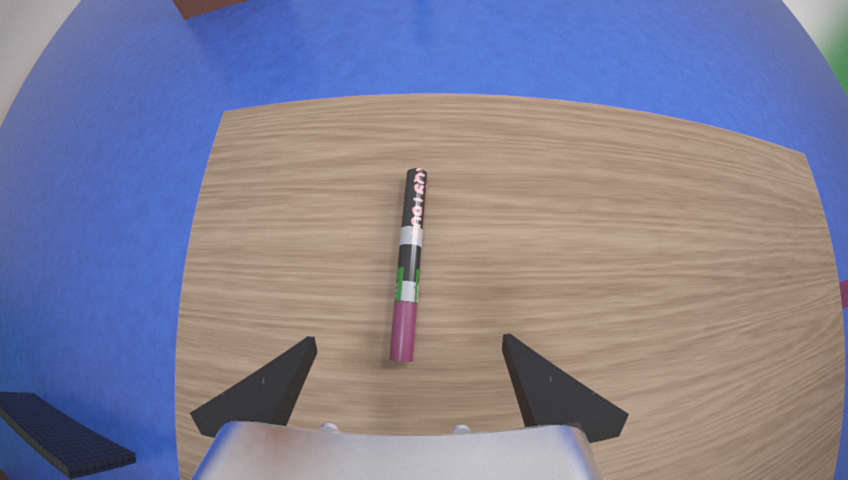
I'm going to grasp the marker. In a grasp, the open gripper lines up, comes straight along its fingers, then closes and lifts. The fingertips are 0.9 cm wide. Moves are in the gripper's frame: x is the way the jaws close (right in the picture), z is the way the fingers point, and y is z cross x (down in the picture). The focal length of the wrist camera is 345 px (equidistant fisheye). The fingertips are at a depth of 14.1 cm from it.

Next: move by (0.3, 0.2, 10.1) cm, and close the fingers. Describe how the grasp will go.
It's held firmly, and lifts cleanly.

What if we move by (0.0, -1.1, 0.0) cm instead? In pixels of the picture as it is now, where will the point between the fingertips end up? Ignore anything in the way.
(406, 323)

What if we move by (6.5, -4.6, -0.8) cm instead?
(577, 242)
